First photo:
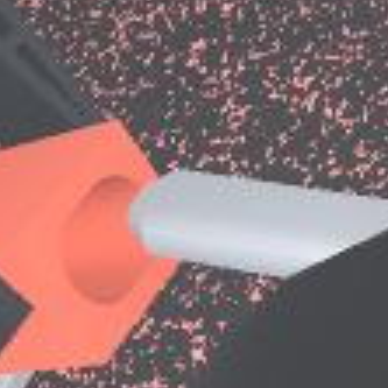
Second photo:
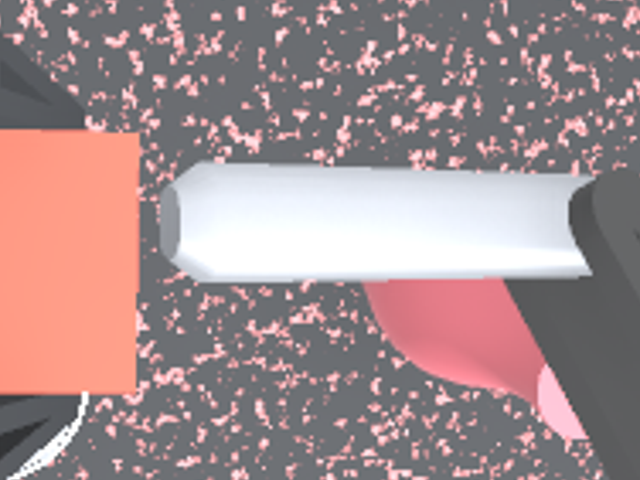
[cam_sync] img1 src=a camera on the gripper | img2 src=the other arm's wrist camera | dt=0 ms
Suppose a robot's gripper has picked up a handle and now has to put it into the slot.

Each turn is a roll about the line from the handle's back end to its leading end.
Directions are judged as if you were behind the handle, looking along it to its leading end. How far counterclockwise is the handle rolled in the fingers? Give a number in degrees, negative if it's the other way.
+20

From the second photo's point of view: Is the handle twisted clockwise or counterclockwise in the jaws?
clockwise

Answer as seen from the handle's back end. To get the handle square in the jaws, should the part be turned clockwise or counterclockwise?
clockwise

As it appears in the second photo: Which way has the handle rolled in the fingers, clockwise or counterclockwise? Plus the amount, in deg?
clockwise, 20°
